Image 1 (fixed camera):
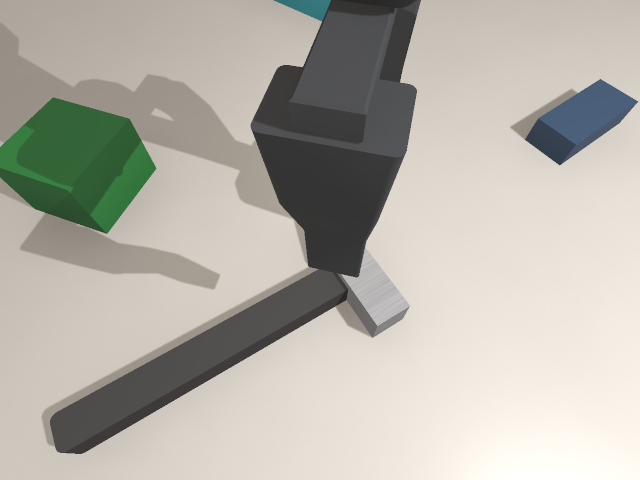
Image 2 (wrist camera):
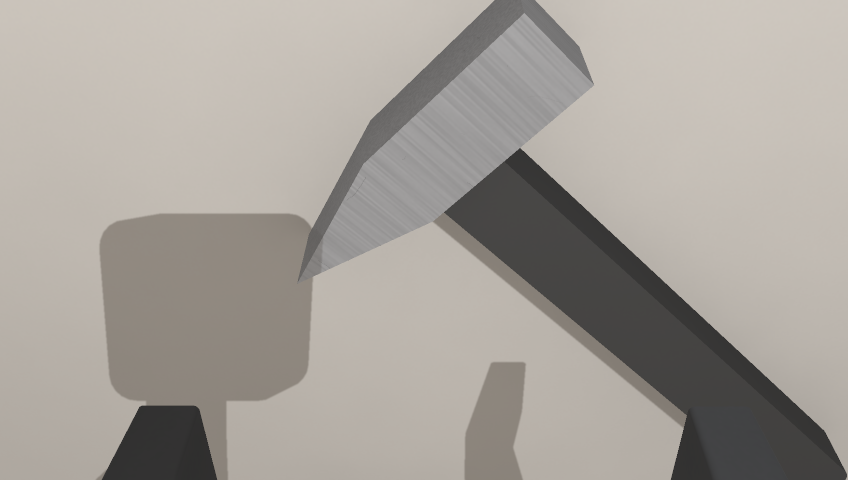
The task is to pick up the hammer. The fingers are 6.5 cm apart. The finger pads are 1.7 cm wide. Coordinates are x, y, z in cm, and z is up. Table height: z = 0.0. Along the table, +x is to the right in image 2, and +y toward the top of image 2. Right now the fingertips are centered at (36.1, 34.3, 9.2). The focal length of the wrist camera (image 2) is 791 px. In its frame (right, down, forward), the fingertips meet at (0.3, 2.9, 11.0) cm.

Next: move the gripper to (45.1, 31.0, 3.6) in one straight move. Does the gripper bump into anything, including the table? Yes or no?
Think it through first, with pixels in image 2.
Path of the gripper's tip: (442, 449) to (847, 355)
Height above the table: 9.2 cm to 3.6 cm
Nothing is in the way.
Answer: No

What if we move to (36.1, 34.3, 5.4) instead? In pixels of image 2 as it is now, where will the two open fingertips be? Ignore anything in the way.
(259, 283) and (625, 282)

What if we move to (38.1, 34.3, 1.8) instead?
(381, 181) and (685, 179)

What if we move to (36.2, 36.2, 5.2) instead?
(254, 183) and (644, 181)

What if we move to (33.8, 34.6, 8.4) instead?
(60, 392) and (505, 392)
